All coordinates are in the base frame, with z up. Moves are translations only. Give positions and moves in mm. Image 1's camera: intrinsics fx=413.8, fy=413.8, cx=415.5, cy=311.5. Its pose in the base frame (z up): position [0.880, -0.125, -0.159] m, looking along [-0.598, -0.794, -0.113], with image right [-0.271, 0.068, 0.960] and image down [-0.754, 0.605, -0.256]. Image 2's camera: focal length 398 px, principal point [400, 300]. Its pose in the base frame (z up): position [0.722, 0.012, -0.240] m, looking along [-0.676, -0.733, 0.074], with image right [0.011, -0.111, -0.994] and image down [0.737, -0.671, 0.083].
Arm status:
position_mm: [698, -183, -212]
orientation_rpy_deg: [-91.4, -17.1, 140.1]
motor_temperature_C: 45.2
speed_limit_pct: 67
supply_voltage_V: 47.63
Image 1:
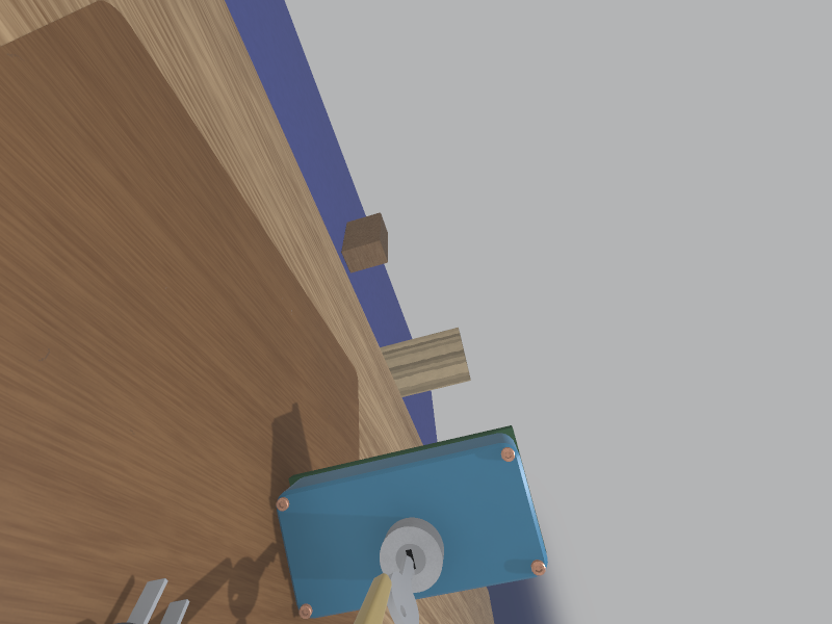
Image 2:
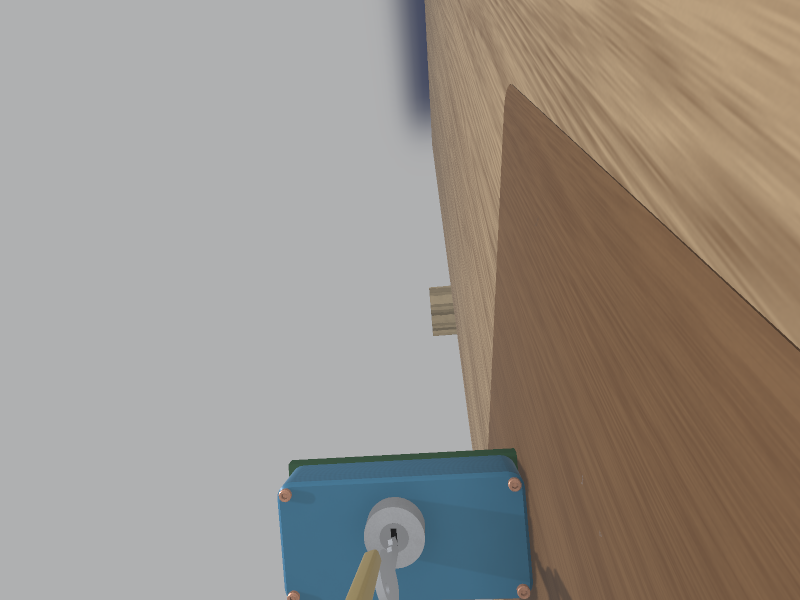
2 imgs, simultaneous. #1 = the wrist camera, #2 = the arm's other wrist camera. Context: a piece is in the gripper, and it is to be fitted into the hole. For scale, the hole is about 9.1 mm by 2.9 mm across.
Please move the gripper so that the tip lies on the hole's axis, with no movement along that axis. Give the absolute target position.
[698, -183, -212]
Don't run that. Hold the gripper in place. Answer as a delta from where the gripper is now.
[0, 0, 0]
